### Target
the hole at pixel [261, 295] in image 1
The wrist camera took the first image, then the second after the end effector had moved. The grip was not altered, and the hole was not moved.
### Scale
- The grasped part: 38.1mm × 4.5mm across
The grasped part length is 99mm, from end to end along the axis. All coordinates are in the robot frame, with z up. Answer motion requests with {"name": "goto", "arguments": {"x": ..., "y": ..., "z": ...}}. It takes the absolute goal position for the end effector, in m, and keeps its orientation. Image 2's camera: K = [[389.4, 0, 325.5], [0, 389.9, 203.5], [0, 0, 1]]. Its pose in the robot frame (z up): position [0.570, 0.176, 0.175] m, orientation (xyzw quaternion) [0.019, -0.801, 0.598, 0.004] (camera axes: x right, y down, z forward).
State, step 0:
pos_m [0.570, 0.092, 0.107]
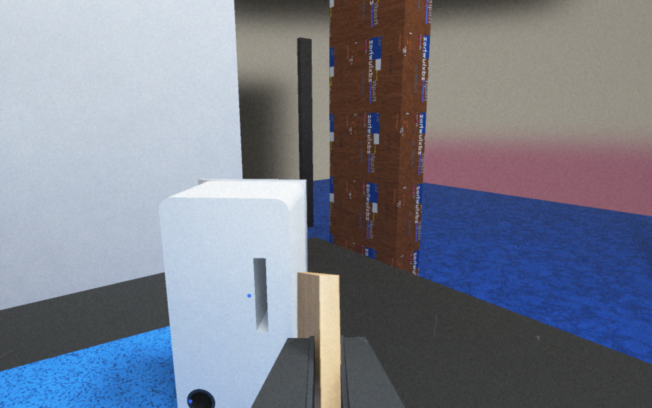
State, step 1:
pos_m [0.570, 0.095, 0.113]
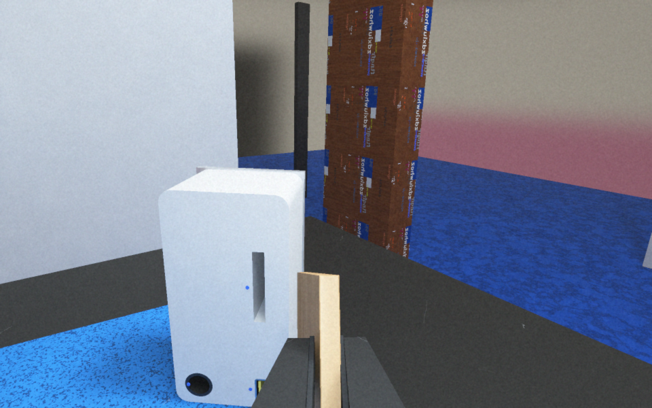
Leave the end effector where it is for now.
{"name": "goto", "arguments": {"x": 0.570, "y": 0.095, "z": 0.113}}
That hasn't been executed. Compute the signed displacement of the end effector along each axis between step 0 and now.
[0.000, 0.003, 0.006]
